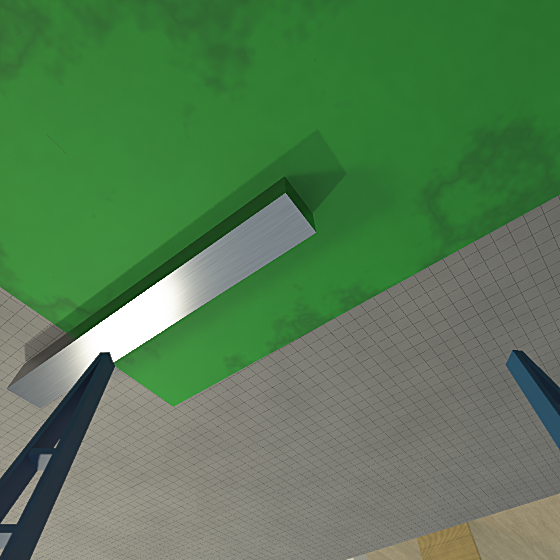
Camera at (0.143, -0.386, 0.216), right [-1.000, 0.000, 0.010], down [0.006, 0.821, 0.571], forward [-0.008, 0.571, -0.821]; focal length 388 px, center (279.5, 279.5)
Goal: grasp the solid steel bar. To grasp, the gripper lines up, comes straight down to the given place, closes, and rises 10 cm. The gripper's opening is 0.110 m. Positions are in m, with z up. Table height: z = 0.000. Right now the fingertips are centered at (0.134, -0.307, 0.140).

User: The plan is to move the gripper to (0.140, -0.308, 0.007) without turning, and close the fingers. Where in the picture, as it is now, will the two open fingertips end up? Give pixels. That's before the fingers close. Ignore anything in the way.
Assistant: (183, 181) and (381, 181)

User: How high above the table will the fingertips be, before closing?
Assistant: 0.007 m

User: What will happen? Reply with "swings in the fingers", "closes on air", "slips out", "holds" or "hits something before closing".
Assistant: slips out

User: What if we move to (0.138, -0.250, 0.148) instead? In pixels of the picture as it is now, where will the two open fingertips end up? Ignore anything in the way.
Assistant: (132, 494) and (452, 492)

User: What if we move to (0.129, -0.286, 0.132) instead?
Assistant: (151, 385) and (489, 384)

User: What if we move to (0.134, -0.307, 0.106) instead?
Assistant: (145, 288) and (461, 287)
